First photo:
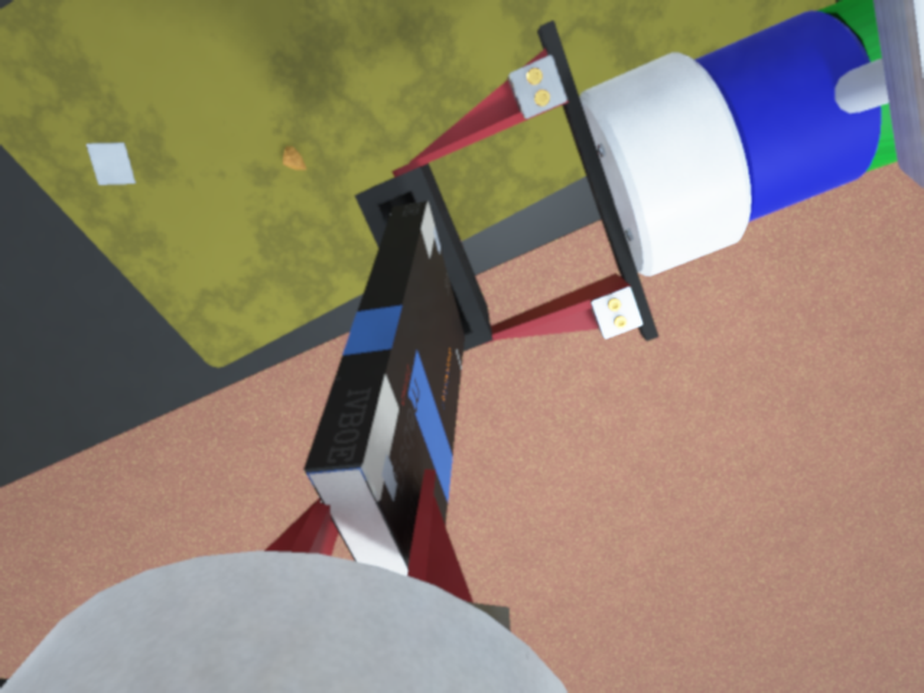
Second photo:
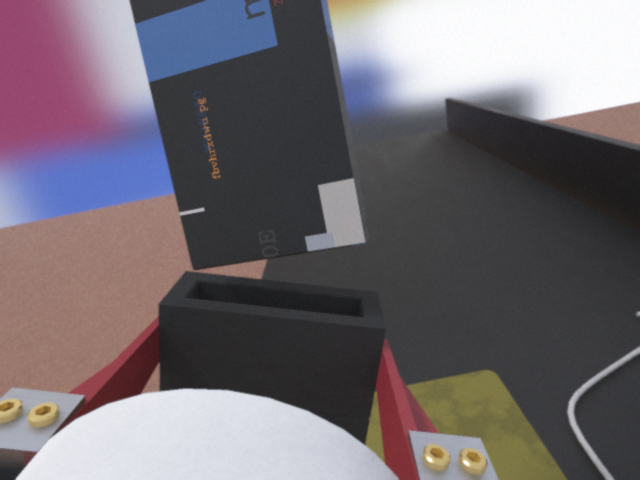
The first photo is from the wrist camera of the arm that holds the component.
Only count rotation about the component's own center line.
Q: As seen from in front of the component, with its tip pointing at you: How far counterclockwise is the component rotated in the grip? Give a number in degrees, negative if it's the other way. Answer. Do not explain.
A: -18.9
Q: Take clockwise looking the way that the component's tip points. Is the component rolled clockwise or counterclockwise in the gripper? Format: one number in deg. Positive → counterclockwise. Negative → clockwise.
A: 18.9
